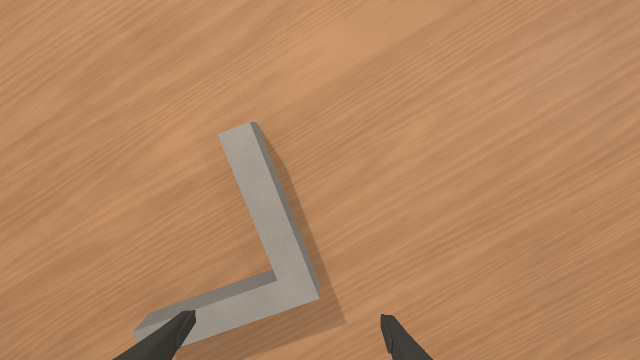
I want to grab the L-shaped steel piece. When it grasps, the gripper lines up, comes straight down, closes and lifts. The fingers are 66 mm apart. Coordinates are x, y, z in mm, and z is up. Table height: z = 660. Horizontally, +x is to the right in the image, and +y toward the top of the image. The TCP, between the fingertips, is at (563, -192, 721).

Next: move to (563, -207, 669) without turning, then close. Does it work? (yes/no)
no
